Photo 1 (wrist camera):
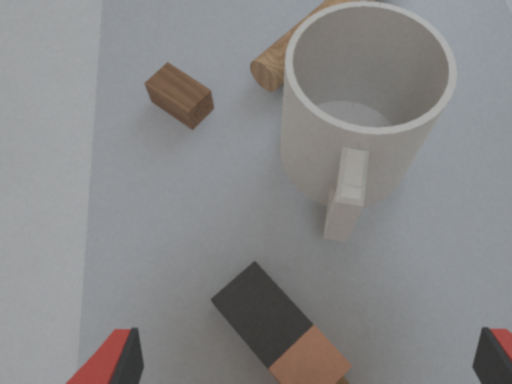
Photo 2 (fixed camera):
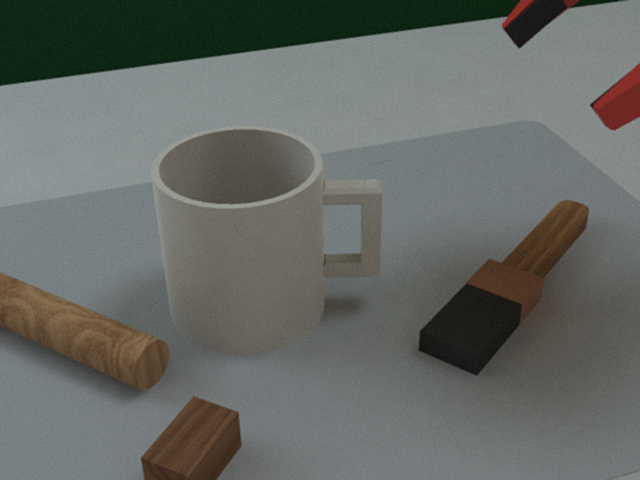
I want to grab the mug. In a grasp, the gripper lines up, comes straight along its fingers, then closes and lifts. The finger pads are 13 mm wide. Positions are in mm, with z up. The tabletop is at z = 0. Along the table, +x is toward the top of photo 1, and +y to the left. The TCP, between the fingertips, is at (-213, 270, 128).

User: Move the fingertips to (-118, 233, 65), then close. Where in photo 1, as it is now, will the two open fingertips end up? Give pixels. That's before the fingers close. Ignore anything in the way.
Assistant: (277, 147) and (456, 145)

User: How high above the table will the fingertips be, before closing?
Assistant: 65 mm

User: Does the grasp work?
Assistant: Yes
